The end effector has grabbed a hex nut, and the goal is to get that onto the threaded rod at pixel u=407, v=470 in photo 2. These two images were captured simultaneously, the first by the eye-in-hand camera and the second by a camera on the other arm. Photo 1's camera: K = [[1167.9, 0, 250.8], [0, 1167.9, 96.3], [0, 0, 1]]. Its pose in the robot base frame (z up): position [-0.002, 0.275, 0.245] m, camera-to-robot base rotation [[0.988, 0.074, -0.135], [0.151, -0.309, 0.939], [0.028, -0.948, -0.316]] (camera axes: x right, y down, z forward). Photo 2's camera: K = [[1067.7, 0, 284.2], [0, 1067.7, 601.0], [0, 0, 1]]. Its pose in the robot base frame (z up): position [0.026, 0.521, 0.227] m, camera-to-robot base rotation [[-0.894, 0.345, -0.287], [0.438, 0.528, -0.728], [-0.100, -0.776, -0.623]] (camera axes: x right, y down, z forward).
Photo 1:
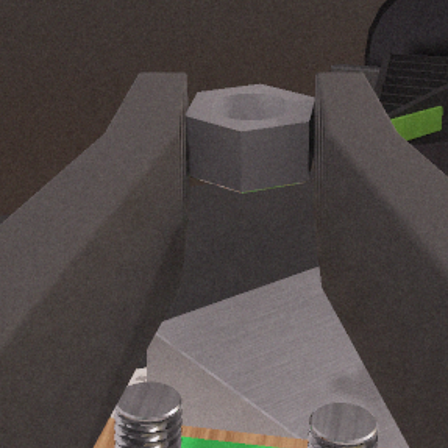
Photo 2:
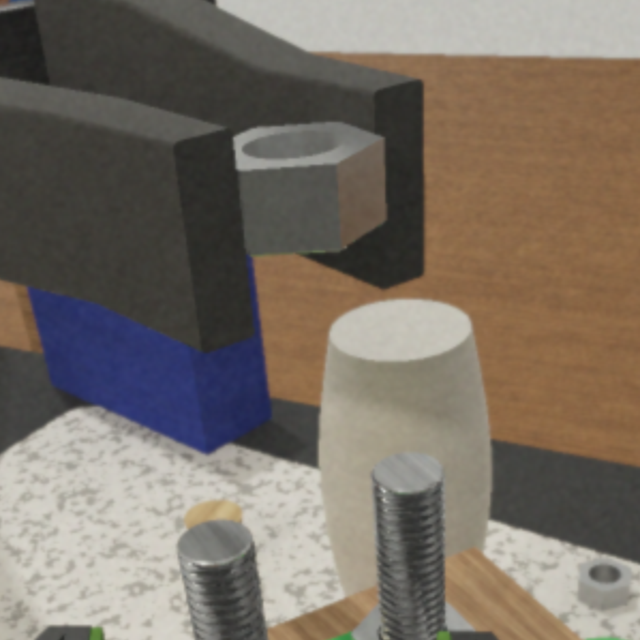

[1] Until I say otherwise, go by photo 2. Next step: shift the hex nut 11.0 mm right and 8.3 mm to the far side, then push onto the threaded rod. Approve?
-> Yes. It's already straight, so go ahead.
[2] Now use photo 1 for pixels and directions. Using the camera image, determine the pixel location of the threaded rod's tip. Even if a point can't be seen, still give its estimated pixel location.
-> (148, 399)
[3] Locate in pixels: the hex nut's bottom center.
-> (251, 166)
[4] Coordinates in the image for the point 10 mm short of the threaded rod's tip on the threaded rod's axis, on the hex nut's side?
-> (148, 337)
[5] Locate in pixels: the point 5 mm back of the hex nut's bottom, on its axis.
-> (251, 131)
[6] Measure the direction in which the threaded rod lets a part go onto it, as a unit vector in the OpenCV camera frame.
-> [-0.03, 0.95, 0.32]
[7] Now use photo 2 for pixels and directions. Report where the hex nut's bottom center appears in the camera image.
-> (298, 228)
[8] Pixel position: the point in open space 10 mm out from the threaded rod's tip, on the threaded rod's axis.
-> (405, 403)
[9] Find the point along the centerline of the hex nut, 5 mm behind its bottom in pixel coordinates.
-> (295, 180)
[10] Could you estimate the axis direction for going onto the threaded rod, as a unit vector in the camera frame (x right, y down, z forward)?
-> [0.10, 0.78, 0.62]
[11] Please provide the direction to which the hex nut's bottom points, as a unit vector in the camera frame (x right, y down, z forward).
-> [0.09, 0.80, 0.60]
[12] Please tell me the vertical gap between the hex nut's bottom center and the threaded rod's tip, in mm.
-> 36.2
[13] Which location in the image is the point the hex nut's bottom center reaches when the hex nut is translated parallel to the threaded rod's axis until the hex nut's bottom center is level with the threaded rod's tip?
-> (324, 511)
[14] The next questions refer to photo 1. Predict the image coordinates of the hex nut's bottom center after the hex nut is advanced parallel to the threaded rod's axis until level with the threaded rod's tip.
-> (244, 400)
